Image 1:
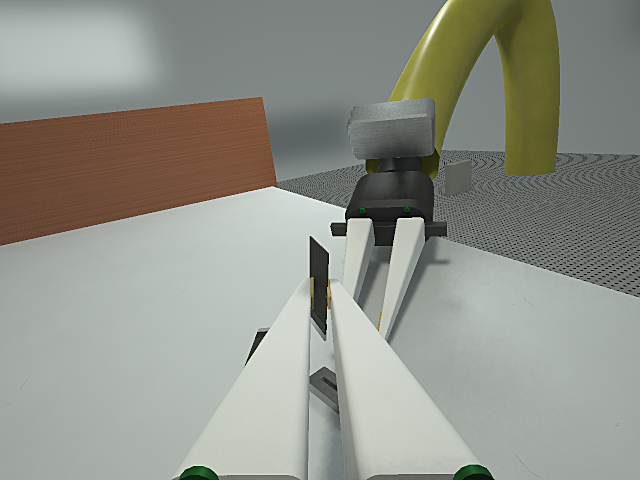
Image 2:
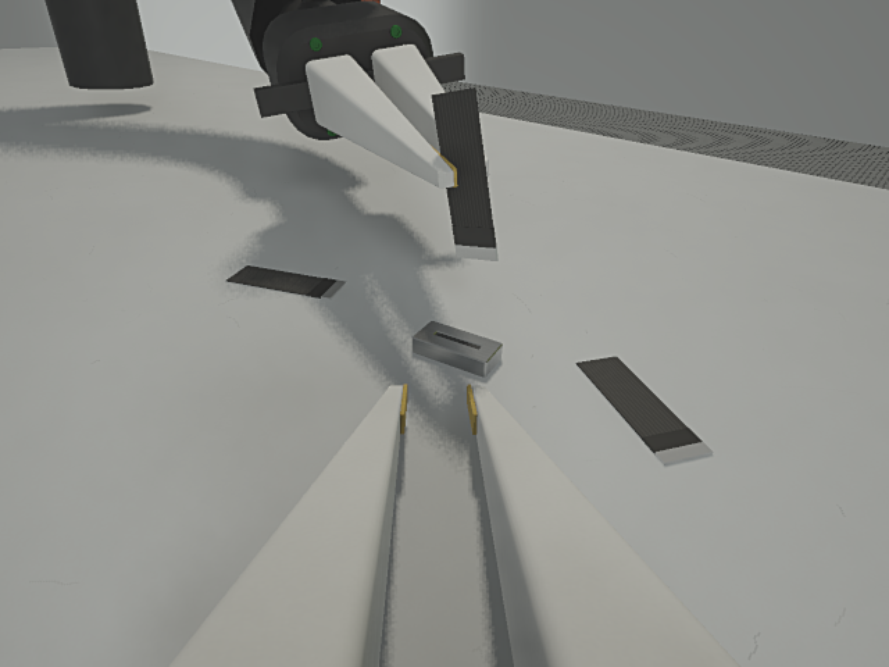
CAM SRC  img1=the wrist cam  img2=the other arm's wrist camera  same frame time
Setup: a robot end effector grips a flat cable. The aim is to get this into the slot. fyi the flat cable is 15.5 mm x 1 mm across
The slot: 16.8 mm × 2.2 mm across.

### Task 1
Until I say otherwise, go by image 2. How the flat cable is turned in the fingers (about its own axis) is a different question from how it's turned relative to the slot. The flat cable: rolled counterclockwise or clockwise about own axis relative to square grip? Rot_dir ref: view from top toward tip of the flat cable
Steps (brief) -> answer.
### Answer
Across its tip, its midline runs from (457, 256) to (497, 260)
Square in the fingers, that would run from (467, 253) to (487, 264)
So it's rolled about 28° counterclockwise
So: Counterclockwise
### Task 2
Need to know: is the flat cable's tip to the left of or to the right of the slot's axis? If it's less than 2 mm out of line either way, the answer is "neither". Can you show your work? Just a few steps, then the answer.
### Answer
Tip at (477, 258), slot at (457, 339)
Gap along the axis ≈ 30.5 mm
Pushed straight in, it lands at (470, 342)
Its miss has a component of 13.7 px right
Scale that way ≈ 3.0 px/mm
Offset = 13.7 / 3.0 = 4.6 mm
So: Right
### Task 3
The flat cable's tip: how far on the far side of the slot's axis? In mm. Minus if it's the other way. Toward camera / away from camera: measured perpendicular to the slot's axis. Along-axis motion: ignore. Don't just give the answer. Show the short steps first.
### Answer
Image 2: tip at (477, 258), slot at (457, 339)
Image 1: tip at (317, 330), slot at (332, 385)
Let g be the gap along the axis, d the offset away from image 2's camera, and s the offset to the right in image 2
s ≈ 4.6 mm
In image 2 it looks 24.9 mm out along the axis: 0.84 g + 0.54 d - 0.01 s = 24.9
In image 1 it looks 24.7 mm out along the axis: 0.74 g - 0.59 d + 0.32 s = 24.7
Solving: g = 30.5 mm, d = -1.2 mm
So: -1.2
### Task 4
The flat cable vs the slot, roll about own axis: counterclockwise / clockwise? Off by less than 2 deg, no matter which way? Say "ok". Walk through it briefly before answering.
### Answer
Across its tip, its midline runs from (457, 256) to (497, 260)
Matched to the slot, that would run from (454, 258) to (500, 259)
So it's rolled about 12° clockwise
So: Clockwise
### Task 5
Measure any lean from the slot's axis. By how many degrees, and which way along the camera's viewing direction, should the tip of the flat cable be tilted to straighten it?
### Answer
6° away from the camera
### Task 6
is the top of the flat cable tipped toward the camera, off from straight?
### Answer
no
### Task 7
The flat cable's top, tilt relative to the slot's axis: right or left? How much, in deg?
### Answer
Left, 12 deg
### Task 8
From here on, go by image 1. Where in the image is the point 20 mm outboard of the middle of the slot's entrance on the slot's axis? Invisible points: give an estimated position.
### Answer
(327, 351)
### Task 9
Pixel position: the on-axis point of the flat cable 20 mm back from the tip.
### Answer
(317, 297)
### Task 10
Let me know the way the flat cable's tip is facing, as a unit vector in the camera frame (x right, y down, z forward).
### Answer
[-0.02, 0.86, 0.50]
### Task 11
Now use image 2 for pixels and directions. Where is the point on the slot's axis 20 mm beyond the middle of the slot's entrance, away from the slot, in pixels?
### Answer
(460, 286)
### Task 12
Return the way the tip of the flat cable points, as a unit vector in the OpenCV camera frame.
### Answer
[0.17, 0.90, 0.40]
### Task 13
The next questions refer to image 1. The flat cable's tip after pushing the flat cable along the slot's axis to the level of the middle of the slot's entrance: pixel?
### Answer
(325, 381)
